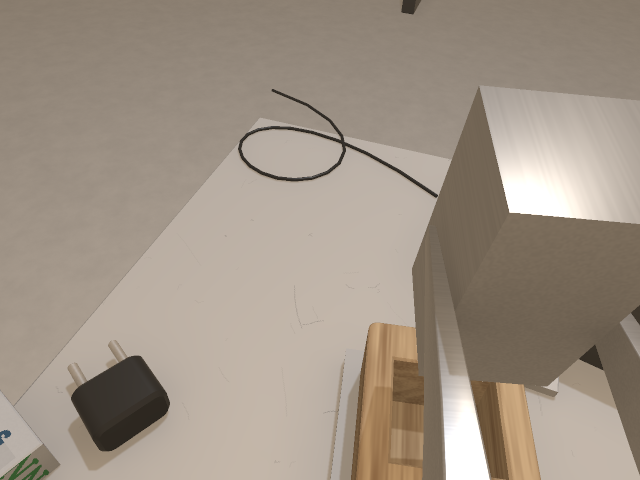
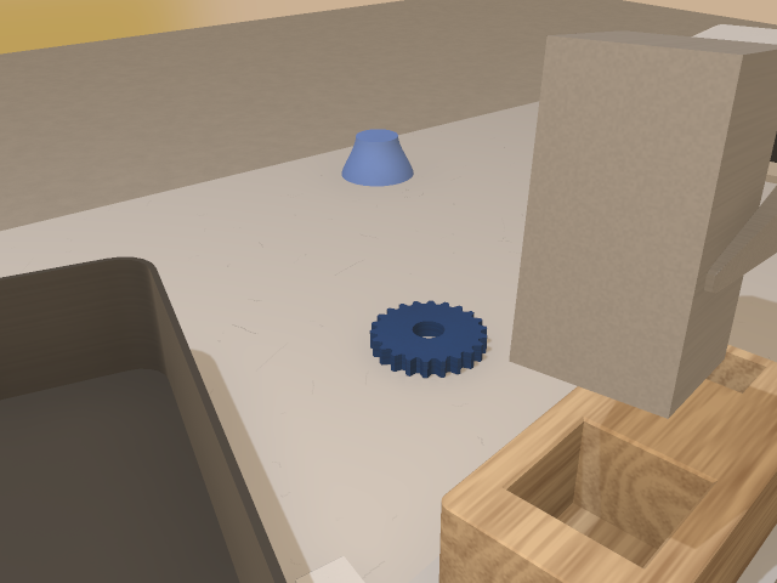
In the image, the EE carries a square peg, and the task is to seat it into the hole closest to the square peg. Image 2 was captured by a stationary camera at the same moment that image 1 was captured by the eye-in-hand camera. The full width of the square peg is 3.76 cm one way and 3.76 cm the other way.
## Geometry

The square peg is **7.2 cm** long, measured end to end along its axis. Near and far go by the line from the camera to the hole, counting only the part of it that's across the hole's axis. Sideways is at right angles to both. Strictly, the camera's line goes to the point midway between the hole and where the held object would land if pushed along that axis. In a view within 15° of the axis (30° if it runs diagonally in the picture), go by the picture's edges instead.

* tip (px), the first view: (474, 323)
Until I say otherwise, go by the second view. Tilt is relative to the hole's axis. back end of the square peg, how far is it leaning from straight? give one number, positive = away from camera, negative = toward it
+7.6°
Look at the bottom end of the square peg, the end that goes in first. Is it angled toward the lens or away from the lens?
toward
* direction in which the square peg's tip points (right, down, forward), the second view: [-0.05, 0.93, 0.37]
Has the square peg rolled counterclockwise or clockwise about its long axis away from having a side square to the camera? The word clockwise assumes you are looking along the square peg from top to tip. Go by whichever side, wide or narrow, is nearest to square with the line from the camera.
clockwise
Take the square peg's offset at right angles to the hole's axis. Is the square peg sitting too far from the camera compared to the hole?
No
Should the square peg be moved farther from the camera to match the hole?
Yes
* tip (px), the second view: (618, 360)
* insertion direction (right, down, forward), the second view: [0.01, 0.88, 0.48]
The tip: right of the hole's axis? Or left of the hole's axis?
left
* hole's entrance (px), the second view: (610, 483)
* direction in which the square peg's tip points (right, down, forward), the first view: [-0.07, 0.62, 0.78]
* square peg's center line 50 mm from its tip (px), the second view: (655, 149)
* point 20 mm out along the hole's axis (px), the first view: (459, 386)
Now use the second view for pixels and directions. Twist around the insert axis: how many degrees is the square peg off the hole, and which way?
4.6°, counterclockwise
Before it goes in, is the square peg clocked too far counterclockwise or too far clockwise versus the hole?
counterclockwise
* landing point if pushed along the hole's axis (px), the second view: (596, 500)
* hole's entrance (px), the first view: (446, 413)
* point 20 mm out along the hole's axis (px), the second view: (619, 424)
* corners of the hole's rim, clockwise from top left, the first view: (394, 358), (495, 372), (509, 479), (390, 460)
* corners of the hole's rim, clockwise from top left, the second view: (506, 487), (584, 418), (713, 480), (643, 565)
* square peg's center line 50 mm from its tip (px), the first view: (540, 221)
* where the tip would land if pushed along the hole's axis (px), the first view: (444, 392)
